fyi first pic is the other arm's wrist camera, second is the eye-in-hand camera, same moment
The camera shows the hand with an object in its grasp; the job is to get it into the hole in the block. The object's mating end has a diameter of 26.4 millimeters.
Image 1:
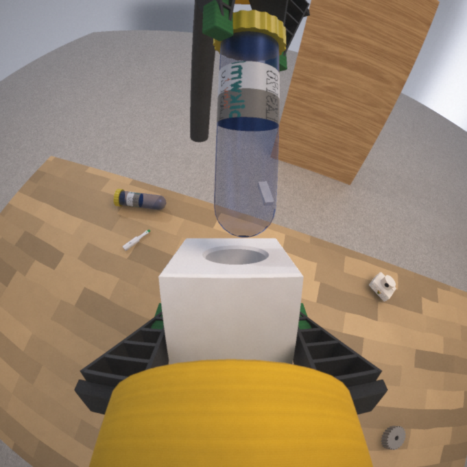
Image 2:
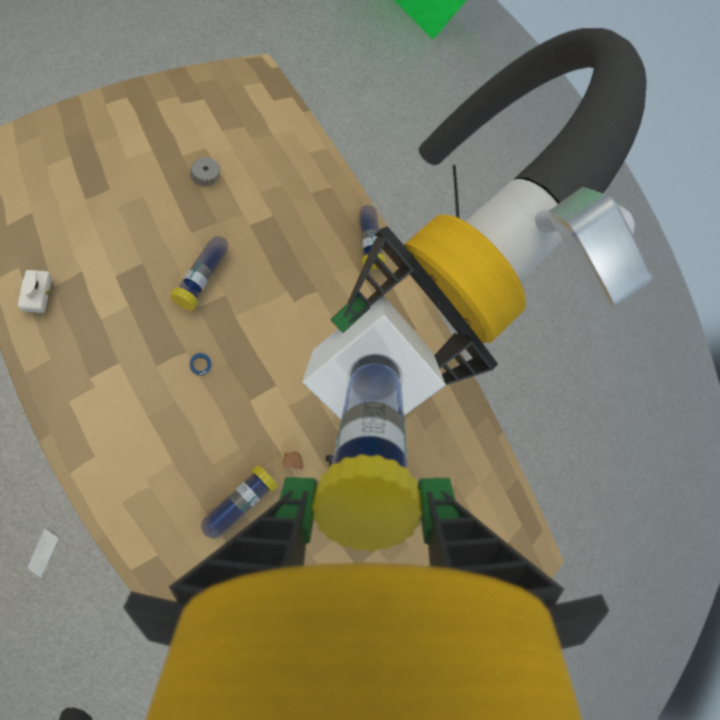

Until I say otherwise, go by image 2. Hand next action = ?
Swing the object's tail end 2° to the right, pivoting on its tip. Move the object 4.4 mm away from the viewer. Then slide it straight in.
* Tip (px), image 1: x=243, y=236
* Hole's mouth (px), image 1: x=235, y=253
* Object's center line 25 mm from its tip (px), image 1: x=246, y=178
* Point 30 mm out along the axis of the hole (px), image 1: x=235, y=186
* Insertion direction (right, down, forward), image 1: [0.00, 0.98, 0.20]
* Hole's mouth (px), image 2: x=375, y=379
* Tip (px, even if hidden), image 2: x=375, y=379
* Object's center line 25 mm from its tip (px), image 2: x=373, y=402
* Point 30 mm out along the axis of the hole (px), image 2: x=376, y=407
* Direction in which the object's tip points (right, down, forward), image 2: [0.07, -0.38, 0.92]
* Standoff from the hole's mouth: 8.6 mm
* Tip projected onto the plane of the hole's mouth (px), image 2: x=375, y=372
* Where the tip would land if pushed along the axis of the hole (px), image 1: x=243, y=255
